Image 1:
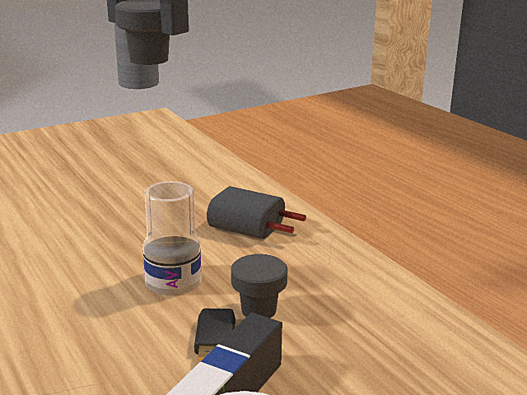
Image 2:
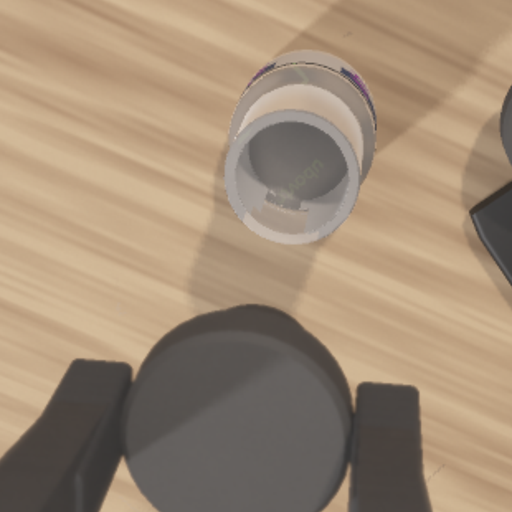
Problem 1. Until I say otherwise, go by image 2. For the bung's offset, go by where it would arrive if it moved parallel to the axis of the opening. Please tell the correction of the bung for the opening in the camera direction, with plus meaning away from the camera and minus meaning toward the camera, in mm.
-9.3 mm
